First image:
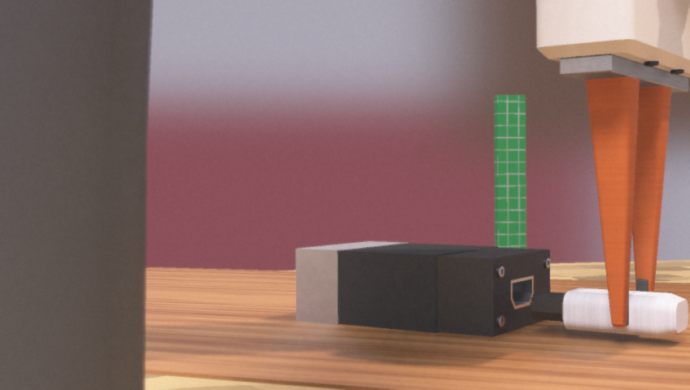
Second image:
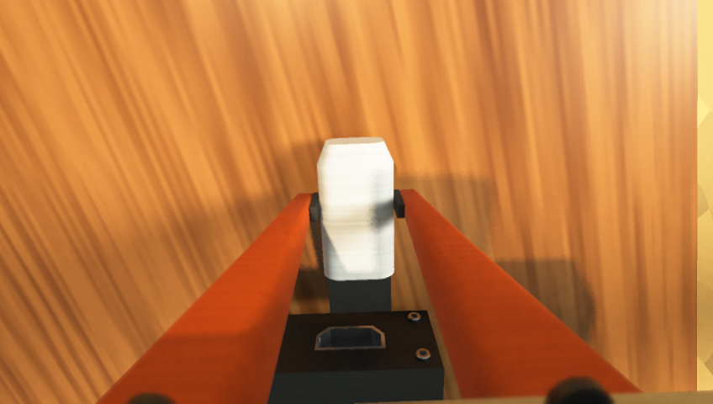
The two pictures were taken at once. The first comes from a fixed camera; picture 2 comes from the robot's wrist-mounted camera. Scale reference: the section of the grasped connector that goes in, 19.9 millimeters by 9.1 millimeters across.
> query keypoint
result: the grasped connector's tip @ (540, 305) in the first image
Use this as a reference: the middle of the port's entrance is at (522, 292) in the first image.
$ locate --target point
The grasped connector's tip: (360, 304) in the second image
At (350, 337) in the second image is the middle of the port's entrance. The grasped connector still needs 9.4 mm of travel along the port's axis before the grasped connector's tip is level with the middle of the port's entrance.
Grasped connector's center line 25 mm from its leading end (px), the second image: (357, 236)
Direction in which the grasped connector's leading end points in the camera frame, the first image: [-0.83, 0.00, 0.56]
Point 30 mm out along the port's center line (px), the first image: (593, 297)
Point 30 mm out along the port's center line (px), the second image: (346, 255)
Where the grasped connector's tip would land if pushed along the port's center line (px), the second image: (361, 328)
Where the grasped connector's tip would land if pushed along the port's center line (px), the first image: (518, 304)
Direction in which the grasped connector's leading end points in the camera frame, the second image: [0.04, 0.95, 0.32]
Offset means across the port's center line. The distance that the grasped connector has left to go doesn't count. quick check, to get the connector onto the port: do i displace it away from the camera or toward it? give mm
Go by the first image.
away from the camera, 3.1 mm
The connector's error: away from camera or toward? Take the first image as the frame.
Toward the camera.
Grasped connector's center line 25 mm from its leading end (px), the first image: (601, 310)
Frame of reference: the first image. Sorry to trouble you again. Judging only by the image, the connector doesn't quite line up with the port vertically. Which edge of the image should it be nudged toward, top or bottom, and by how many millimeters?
Top, 4.9 mm
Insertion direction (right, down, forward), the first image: [-0.83, 0.00, 0.56]
